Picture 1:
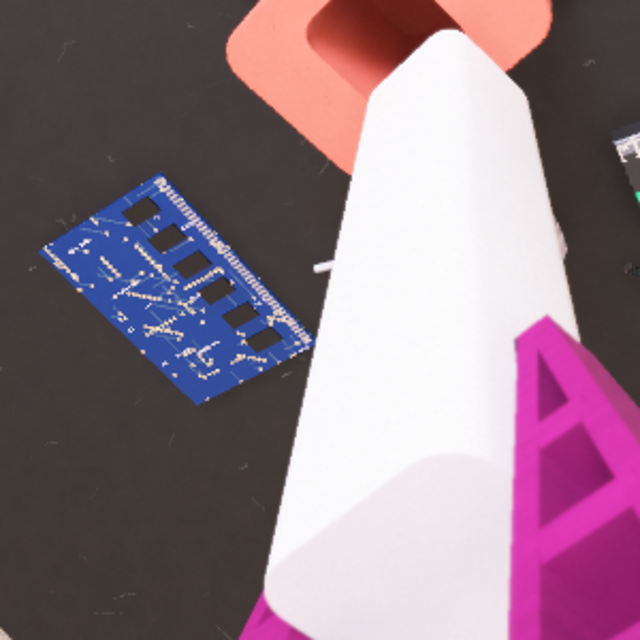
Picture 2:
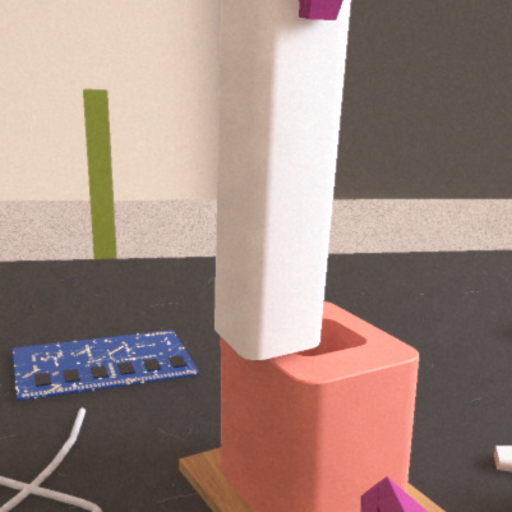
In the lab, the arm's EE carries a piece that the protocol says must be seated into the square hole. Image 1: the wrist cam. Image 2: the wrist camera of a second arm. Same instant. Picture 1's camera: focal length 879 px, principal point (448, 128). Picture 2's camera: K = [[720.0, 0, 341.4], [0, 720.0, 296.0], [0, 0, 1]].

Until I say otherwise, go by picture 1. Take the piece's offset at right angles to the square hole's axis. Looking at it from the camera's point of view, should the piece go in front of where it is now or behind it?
front

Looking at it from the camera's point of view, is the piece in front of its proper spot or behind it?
behind

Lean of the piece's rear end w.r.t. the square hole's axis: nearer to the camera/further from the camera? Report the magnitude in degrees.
Nearer, 4.8°

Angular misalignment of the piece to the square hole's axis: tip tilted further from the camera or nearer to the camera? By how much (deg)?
Further, 4.8°

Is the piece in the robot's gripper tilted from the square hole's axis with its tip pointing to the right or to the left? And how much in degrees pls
Left, 4.1°
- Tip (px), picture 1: (448, 106)
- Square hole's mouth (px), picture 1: (385, 38)
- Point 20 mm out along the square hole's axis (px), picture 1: (371, 72)
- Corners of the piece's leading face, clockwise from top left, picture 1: (358, 105), (450, 19), (538, 107), (447, 186)
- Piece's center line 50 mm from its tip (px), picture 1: (448, 209)
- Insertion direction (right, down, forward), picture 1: [0.09, -0.46, 0.88]
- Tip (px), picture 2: (266, 334)
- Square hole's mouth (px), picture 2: (316, 336)
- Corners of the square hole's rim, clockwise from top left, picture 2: (260, 329), (328, 316), (374, 342), (302, 359)
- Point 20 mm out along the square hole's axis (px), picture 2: (318, 285)
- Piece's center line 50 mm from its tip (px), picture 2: (274, 198)
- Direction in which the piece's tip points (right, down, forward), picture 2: [-0.09, 0.90, 0.42]
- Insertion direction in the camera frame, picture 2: [-0.05, 0.94, 0.32]
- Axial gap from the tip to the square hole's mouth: 5.0 mm
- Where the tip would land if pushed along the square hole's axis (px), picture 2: (266, 347)
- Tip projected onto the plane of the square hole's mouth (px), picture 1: (450, 97)

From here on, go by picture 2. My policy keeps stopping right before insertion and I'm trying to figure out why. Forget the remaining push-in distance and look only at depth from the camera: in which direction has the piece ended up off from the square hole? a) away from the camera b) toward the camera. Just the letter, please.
b

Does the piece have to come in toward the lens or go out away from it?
out
